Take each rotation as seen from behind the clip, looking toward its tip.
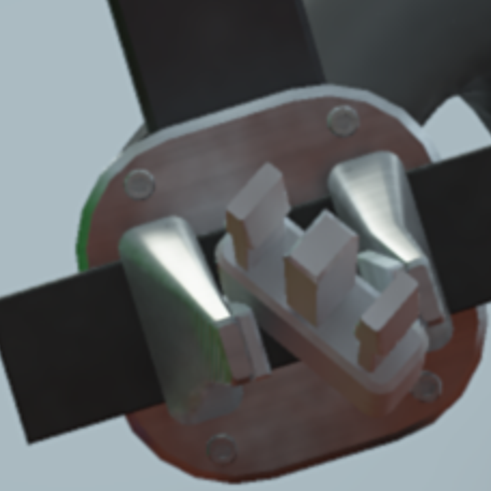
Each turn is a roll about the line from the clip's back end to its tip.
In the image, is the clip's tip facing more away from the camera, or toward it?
toward
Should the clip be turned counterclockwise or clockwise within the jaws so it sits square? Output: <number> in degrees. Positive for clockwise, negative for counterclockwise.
-32
